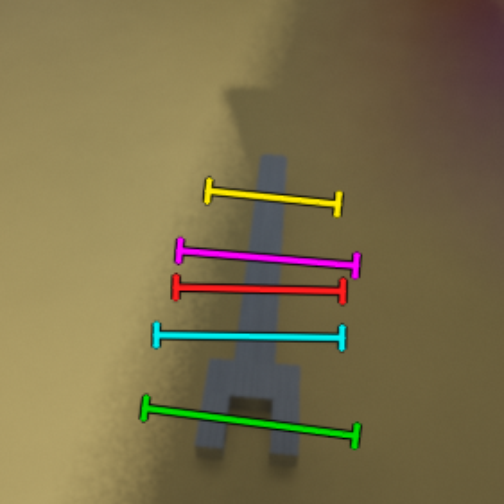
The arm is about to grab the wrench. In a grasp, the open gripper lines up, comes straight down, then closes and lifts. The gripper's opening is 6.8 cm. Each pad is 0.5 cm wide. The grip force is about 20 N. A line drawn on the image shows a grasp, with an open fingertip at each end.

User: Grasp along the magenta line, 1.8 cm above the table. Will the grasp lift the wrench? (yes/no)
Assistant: no
